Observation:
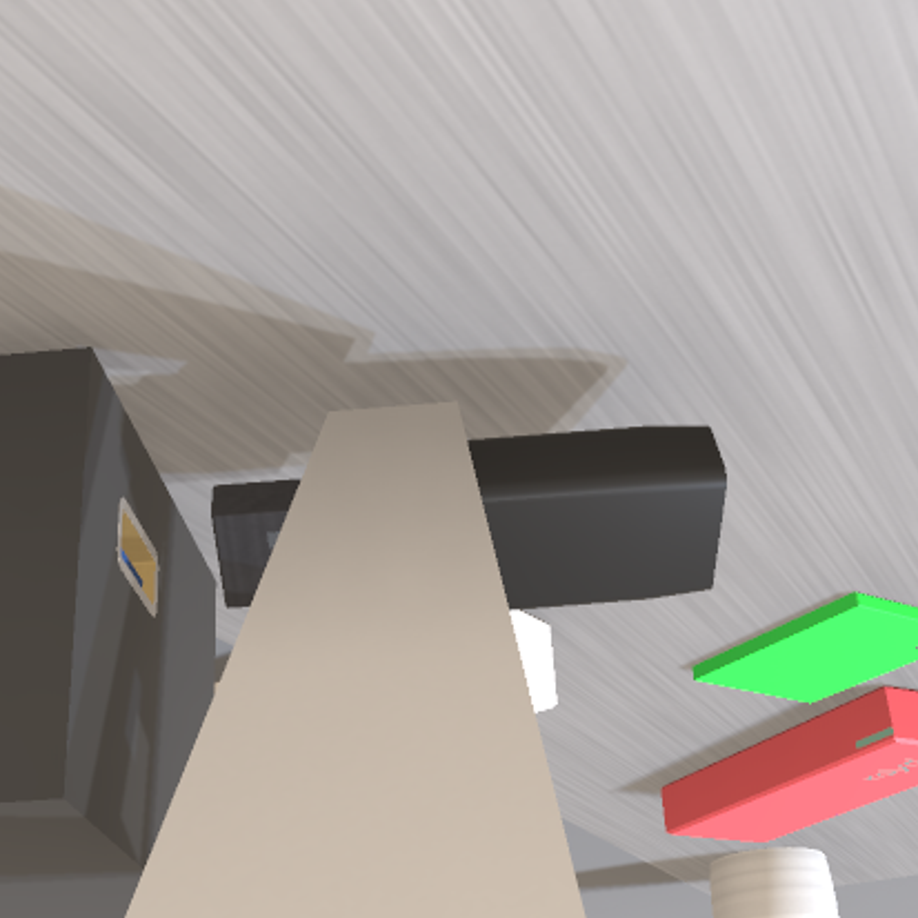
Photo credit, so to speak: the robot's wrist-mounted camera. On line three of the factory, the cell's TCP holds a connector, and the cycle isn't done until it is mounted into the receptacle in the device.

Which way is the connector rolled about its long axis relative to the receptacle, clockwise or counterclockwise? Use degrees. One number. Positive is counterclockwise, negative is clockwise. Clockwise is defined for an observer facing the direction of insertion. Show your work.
Across its tip, its midline runs from [211, 500] to [226, 593]
Matched to the receptacle, that would run from [211, 520] to [225, 573]
So it's rolled about 22° clockwise
Answer: -22

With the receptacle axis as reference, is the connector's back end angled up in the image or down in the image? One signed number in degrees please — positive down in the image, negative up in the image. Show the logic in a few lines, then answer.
Tip at [218, 548]
30 mm back along its center line: [538, 522]
If it were straight, that would be at [540, 522]
The difference has a component of 0.1 px up in the image
At about 10.76 px/mm, that's 0.1 / 10.76 = 0.0 mm
Its back end leans asin(0.0 / 30) = 0° that way
Answer: 0

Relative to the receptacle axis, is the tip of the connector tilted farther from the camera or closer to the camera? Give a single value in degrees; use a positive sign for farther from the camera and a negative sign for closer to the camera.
-6

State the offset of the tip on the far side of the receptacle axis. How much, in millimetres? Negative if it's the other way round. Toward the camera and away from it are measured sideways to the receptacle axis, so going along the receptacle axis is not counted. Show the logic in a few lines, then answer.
Tip at [218, 548], receptacle at [138, 558]
Gap along the axis ≈ 8.1 mm
Pushed straight in, it lands at [133, 554]
Its miss has a component of 5.2 px closer to the camera
Scale that way ≈ 2.63 px/mm
Offset = 5.2 / 2.63 = 2.0 mm
Answer: -2.0
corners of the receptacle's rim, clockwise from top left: [122, 507], [155, 561], [153, 607], [120, 555]
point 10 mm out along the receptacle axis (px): [242, 550]
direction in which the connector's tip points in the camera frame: [-1.00, 0.08, -0.04]
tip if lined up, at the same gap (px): [223, 552]
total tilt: 6 deg
